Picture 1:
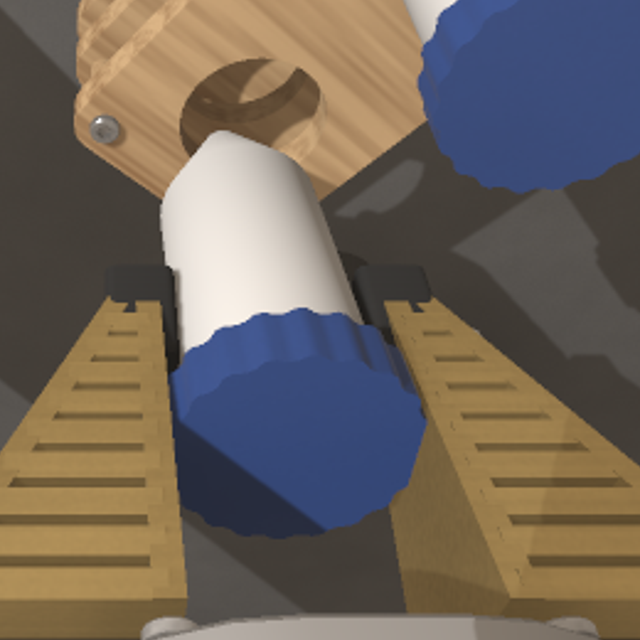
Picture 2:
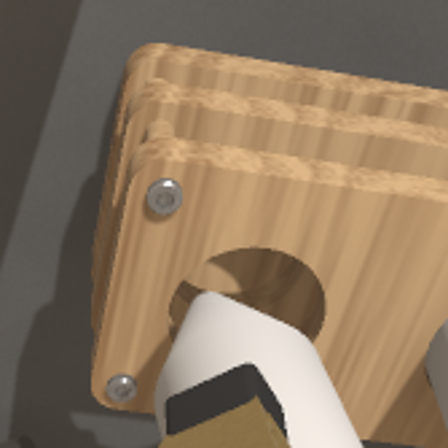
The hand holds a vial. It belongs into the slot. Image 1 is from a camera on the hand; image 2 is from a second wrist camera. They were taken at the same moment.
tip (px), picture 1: [221, 146]
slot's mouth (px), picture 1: [252, 123]
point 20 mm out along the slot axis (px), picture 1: [266, 194]
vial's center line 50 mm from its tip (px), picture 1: [262, 318]
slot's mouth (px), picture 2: [246, 316]
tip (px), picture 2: [207, 308]
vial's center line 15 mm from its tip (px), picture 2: [227, 361]
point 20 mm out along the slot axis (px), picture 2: [259, 395]
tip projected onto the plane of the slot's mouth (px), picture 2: [207, 306]
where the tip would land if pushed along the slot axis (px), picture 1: [221, 144]
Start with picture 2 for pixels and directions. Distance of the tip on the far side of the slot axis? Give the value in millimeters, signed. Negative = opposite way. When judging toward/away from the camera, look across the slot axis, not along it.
-3.3
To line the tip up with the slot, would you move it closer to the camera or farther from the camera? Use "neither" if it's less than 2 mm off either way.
farther
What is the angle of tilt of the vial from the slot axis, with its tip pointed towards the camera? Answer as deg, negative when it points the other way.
-1.9
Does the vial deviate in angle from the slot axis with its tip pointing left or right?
left
